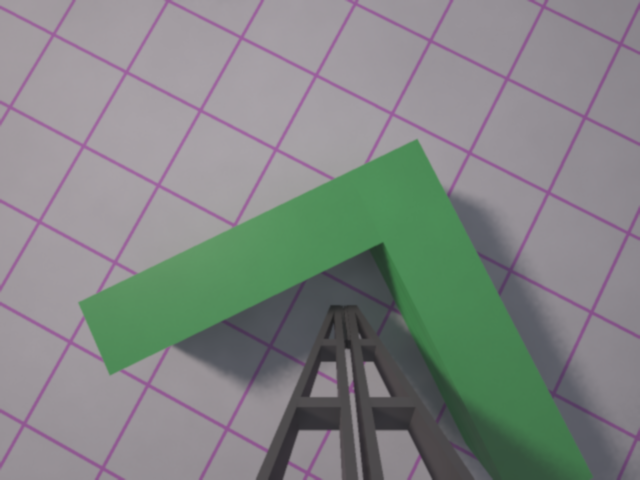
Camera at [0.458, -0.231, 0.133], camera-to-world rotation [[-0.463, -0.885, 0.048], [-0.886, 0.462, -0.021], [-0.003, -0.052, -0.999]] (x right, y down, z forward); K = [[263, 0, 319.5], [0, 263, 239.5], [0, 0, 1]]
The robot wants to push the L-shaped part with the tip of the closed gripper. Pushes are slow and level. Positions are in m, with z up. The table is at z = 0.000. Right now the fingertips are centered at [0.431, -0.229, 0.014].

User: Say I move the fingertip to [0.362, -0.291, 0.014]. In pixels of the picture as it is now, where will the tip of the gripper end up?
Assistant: [543, 384]

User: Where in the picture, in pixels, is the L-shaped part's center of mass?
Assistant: [354, 291]

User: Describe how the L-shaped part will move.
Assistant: It slides, and turns counterclockwise by about 20° (seen from above).

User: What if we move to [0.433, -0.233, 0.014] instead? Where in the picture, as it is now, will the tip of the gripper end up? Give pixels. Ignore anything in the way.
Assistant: [349, 301]

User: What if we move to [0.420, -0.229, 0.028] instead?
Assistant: [359, 343]

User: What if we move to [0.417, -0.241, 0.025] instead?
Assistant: [390, 333]
